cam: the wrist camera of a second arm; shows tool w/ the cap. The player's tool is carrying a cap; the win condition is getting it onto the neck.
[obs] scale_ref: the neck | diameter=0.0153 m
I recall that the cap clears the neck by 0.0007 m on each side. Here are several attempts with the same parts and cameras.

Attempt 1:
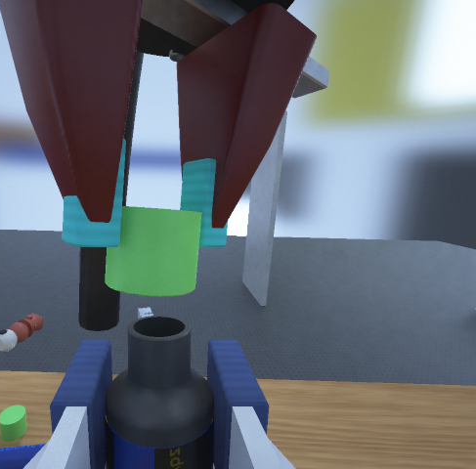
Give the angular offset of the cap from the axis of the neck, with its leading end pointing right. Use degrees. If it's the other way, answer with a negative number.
-4

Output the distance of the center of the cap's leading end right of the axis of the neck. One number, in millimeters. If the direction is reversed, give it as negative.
-2.1

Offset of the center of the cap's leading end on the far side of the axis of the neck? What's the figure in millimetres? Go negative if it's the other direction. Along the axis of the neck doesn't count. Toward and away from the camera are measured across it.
+1.0
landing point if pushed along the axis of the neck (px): (150, 324)

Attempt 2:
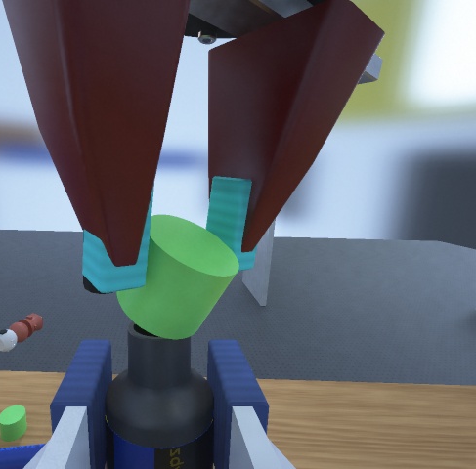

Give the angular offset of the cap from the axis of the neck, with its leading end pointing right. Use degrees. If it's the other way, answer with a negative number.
-24

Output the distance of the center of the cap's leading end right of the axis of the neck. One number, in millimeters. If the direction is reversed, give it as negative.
+0.1

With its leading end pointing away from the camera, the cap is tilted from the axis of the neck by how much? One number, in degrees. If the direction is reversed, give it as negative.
+24

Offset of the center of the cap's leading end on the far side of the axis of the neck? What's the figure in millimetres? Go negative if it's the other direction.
-0.2
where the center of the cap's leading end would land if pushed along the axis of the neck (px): (159, 326)

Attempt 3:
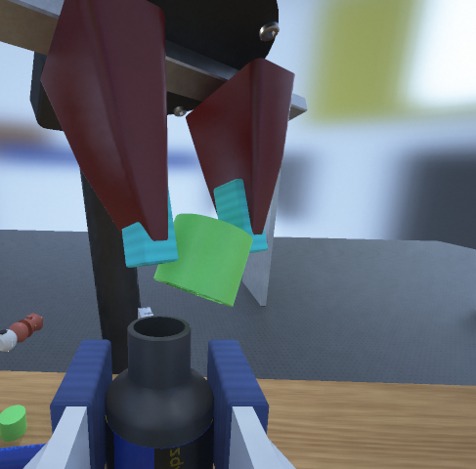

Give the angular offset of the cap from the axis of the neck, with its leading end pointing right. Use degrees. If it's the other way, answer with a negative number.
-19

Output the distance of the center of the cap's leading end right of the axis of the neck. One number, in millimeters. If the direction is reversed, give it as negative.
+8.2

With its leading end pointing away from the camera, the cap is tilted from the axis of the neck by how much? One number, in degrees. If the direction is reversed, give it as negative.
-16

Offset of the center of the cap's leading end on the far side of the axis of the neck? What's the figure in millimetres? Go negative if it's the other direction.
+7.2
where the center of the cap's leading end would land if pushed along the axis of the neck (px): (191, 316)

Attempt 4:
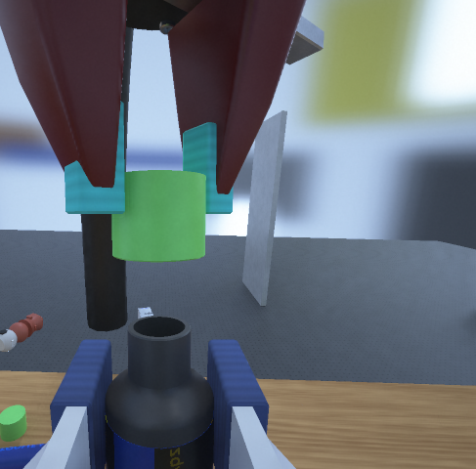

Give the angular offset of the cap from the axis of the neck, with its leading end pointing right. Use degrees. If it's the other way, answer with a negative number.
0

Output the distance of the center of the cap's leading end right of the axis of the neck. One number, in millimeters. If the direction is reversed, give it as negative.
0.0

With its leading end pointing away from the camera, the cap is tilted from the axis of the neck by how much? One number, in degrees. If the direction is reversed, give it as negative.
0

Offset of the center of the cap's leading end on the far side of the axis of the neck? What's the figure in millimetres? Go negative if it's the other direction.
0.0
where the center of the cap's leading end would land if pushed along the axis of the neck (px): (159, 325)

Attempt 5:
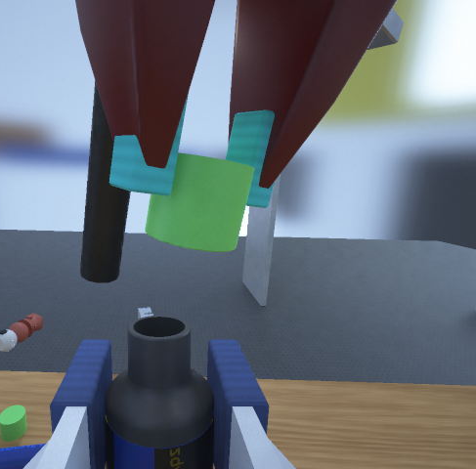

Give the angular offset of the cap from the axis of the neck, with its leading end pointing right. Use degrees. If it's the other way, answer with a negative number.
-10

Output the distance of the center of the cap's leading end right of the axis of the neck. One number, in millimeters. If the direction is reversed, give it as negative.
+7.3

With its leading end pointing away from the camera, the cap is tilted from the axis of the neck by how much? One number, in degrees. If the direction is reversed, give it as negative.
+8

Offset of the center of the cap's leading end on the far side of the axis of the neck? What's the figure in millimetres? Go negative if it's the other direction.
+1.0
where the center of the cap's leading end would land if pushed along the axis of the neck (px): (189, 324)

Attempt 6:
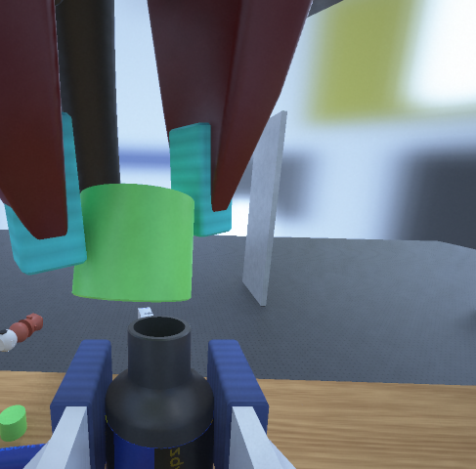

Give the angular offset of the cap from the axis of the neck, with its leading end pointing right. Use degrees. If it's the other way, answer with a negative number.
-4

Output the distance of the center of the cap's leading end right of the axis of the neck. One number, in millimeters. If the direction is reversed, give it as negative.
-5.6

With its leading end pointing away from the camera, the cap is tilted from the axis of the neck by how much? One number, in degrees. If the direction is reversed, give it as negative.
-11

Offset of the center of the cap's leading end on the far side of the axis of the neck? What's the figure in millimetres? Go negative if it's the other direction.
-14.5
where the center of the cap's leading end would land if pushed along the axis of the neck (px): (133, 356)

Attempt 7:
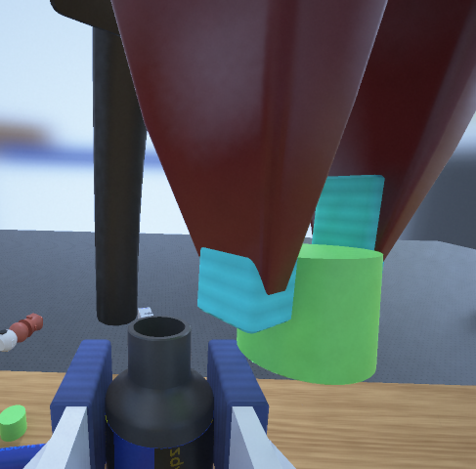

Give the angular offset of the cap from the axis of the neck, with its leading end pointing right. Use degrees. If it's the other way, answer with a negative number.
0

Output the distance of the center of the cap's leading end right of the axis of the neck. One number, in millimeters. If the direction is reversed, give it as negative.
+28.3

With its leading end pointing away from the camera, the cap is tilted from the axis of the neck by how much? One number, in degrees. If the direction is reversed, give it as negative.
0

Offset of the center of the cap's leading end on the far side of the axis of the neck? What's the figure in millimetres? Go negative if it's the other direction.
-12.1
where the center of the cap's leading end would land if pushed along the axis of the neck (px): (299, 363)

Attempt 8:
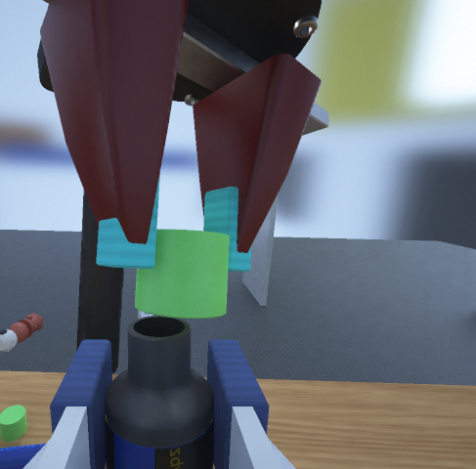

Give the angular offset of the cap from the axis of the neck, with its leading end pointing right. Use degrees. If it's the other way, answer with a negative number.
-3

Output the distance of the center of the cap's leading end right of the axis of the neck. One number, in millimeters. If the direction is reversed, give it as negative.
+5.0

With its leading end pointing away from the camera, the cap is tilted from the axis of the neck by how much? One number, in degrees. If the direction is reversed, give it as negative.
-9
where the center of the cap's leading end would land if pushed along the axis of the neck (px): (179, 326)
